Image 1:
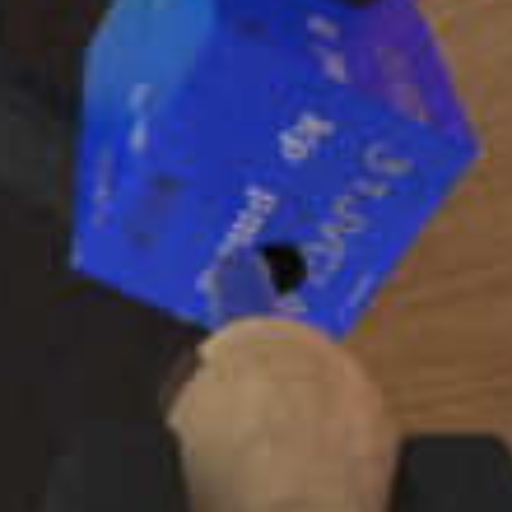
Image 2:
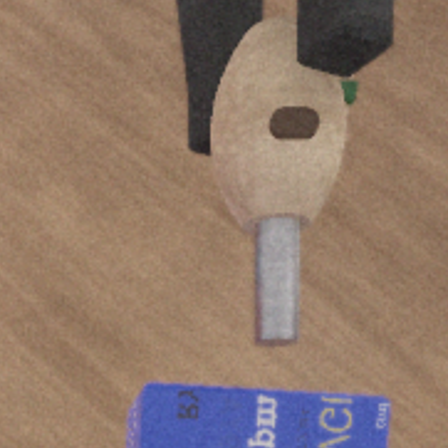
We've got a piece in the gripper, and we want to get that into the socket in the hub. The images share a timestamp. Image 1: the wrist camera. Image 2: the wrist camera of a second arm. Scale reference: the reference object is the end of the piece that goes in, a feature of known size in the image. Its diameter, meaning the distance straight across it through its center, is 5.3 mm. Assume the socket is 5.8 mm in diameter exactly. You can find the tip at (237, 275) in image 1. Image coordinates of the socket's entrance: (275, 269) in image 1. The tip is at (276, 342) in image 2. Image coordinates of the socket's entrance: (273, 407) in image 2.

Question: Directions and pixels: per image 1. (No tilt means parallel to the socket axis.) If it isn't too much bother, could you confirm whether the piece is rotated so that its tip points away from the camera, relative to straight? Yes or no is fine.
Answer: Yes

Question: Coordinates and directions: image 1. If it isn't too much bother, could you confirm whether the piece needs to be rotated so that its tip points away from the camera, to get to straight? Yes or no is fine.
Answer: No

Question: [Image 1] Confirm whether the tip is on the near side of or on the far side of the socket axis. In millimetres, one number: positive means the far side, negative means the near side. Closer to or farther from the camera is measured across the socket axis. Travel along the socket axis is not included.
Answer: -4

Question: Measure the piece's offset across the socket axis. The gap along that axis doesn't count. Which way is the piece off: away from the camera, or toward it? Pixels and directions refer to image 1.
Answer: toward

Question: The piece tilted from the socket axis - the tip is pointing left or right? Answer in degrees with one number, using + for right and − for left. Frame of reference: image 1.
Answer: -4
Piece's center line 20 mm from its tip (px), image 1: (268, 404)
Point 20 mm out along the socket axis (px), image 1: (294, 398)
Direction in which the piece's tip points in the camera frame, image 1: [-0.01, -0.56, 0.83]
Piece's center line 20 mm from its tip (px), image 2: (276, 174)
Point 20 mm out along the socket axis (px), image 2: (284, 247)
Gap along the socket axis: 7 mm
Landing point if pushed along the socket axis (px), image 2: (272, 401)
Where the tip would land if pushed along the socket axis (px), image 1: (232, 234)
